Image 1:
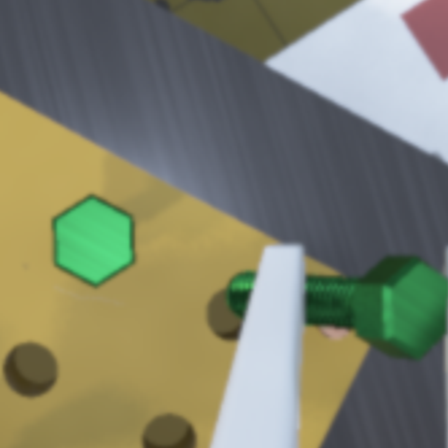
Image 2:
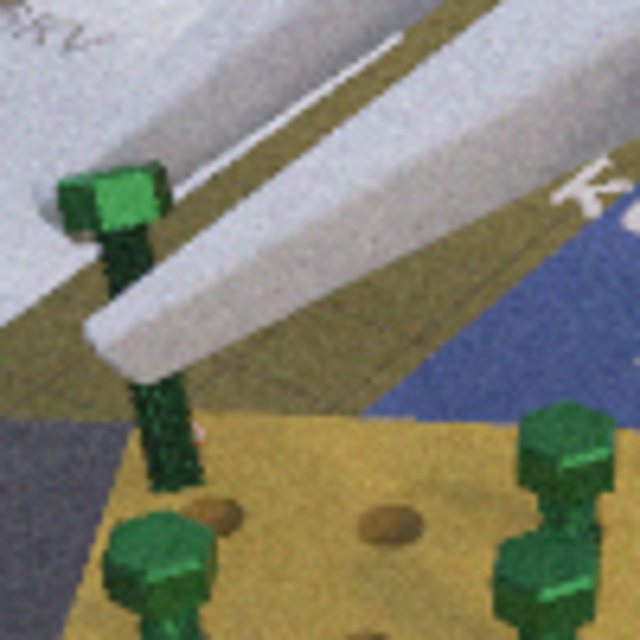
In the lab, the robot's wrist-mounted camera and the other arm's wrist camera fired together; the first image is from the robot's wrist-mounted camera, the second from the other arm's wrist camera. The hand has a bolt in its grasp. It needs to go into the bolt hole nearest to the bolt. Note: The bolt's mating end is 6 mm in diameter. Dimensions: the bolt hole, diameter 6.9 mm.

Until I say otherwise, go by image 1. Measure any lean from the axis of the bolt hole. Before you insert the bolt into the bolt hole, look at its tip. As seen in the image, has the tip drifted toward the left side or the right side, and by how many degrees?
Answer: The left side, 29 degrees
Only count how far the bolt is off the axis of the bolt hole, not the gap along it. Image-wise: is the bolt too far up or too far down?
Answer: Too far up
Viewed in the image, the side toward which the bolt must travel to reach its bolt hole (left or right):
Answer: Left
